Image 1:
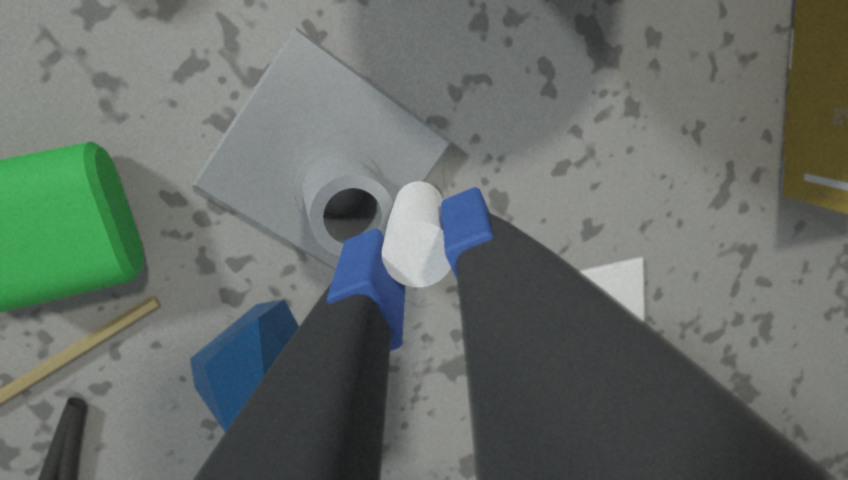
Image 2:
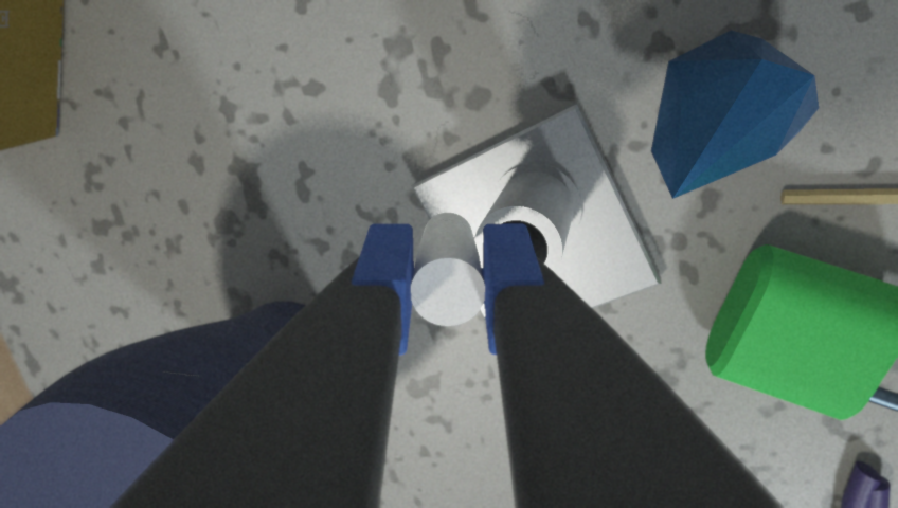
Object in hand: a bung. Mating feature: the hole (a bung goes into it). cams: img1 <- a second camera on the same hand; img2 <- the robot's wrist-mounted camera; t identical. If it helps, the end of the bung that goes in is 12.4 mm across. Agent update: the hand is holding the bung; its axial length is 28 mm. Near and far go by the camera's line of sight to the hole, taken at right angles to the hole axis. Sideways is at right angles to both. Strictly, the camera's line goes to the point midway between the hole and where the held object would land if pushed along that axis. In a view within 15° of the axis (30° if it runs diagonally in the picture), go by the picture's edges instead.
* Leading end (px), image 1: (419, 204)
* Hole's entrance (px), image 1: (352, 216)
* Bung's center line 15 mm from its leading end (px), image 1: (418, 228)
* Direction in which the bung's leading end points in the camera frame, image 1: [0.00, -0.38, 0.92]
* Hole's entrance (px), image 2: (517, 249)
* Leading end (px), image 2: (448, 235)
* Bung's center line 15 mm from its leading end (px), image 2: (448, 263)
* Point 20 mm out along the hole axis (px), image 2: (500, 286)
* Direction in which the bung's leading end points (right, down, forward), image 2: [0.00, -0.38, 0.92]
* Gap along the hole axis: 4 mm
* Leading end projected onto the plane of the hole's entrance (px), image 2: (452, 229)
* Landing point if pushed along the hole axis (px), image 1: (415, 200)
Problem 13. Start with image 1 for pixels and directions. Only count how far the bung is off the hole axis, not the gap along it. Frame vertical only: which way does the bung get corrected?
Toward the bottom
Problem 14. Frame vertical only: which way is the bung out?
Toward the top
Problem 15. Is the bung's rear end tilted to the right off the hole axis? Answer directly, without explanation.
No
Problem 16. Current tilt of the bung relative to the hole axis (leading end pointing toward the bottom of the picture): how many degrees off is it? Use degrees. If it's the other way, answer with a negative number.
-5.6
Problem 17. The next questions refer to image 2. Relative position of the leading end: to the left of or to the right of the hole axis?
Left
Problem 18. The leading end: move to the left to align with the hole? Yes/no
No
